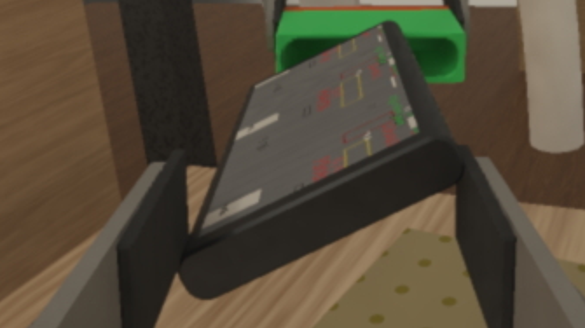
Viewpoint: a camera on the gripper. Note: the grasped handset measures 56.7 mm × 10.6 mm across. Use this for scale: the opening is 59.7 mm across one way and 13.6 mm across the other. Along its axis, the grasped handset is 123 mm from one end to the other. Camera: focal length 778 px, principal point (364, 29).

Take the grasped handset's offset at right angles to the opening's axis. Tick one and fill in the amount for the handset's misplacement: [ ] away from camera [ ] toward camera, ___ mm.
Away from camera, 1 mm

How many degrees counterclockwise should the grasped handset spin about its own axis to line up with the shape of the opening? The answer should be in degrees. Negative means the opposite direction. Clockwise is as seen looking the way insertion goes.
-26

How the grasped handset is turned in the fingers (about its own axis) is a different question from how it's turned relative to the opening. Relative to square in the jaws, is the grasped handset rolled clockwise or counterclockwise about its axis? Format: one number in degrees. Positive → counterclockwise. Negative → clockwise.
26

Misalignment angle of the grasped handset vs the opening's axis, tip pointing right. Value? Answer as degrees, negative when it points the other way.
-1

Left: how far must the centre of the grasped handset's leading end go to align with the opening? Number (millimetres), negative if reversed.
-15

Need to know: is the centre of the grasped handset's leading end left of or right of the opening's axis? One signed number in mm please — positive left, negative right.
15

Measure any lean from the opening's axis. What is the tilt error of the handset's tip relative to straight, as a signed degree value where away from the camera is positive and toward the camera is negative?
+4°

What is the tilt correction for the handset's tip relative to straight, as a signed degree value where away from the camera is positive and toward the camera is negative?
-4°

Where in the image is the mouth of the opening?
(371, 58)

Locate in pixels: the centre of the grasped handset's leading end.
(325, 66)

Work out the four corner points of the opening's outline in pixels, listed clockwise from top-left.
(282, 40), (459, 38), (457, 76), (283, 78)

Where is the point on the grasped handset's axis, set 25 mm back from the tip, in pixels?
(324, 84)

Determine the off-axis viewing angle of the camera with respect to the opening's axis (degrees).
17 degrees

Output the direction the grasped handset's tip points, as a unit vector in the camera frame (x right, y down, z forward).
[-0.04, -0.18, 0.98]

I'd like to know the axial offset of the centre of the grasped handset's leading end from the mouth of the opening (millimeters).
2 mm

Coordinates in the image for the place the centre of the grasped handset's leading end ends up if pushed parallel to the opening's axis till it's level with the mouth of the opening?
(325, 64)

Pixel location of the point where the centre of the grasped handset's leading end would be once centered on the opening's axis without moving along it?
(371, 60)
